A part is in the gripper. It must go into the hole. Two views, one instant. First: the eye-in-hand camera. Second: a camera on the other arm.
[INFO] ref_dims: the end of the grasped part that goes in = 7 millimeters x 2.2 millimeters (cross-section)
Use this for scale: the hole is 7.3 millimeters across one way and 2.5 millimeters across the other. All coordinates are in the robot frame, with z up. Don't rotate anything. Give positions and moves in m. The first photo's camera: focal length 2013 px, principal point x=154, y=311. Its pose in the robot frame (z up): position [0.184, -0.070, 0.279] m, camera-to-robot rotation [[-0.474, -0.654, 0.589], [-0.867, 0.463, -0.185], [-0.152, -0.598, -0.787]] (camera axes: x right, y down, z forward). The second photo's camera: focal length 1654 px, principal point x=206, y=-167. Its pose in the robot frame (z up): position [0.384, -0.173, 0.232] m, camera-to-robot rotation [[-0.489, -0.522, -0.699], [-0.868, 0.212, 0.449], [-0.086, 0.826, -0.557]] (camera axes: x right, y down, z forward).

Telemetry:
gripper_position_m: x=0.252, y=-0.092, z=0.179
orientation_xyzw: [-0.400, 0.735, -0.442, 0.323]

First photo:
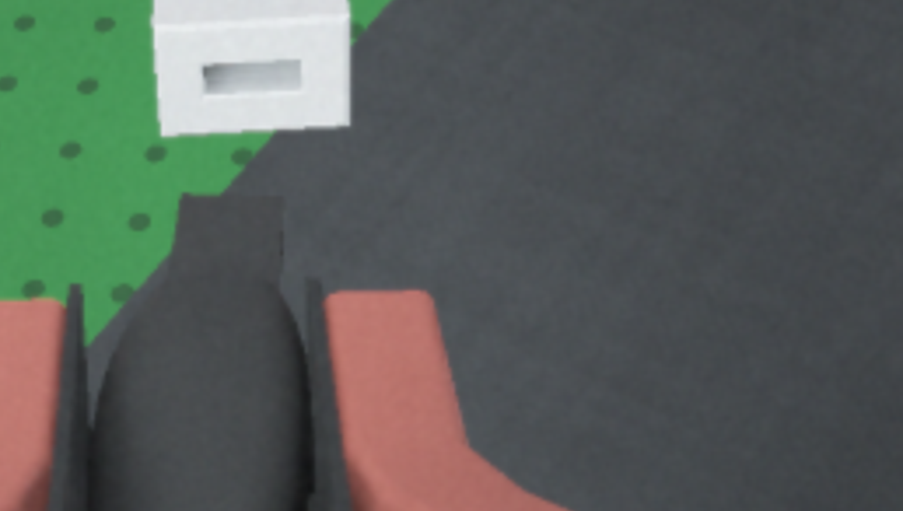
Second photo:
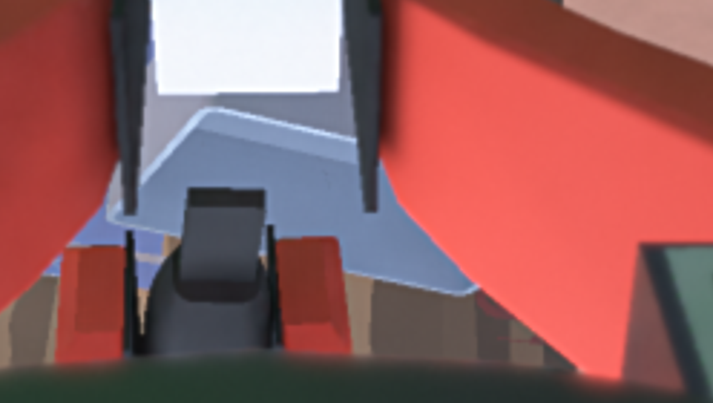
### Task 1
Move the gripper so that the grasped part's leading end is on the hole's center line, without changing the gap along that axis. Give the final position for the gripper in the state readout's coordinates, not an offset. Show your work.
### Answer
Now at x=0.252, y=-0.092, z=0.179
Move by x=-0.001, y=-0.002, z=-0.001
x: 0.252 - 0.001 = 0.251
y: -0.092 - 0.002 = -0.094
z: 0.179 - 0.001 = 0.178
=> x=0.251, y=-0.094, z=0.178
